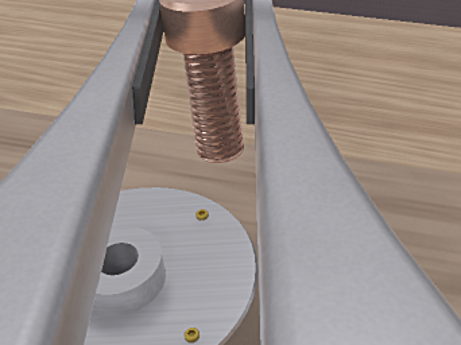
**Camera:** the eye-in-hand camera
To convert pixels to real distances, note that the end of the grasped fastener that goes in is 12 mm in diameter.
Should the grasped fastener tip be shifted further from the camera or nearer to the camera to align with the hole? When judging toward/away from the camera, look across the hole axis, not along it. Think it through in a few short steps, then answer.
Leading end at [220, 150], hole at [117, 258]
Gap along the axis ≈ 45.3 mm
Pushed straight in, it lands at [238, 280]
Its miss has a component of 48.9 px nearer to the camera
Scale that way ≈ 2.7 px/mm
Offset = 48.9 / 2.7 = 18.1 mm
Answer: further
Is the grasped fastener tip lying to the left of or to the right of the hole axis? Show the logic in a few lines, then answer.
Leading end at [220, 150], hole at [117, 258]
Gap along the axis ≈ 45.3 mm
Pushed straight in, it lands at [238, 280]
Its miss has a component of 114.7 px to the right
Scale that way ≈ 3.61 px/mm
Offset = 114.7 / 3.61 = 31.8 mm
Answer: right
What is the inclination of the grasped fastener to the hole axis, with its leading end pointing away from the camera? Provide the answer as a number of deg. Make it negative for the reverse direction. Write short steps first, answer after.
Leading end at [220, 150]
30 mm back along its center line: [206, 40]
If it were straight, that would be at [207, 45]
The difference has a component of 5.3 px further from the camera
At about 2.28 px/mm, that's 5.3 / 2.28 = 2.3 mm
Its top leans asin(2.3 / 30) = 4° that way, so its leading end points nearer to the camera
Answer: -4
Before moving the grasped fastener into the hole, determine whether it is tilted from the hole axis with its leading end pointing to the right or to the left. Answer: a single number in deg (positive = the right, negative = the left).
-1
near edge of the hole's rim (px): [118, 274]
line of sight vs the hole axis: 45°
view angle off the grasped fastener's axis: 56°
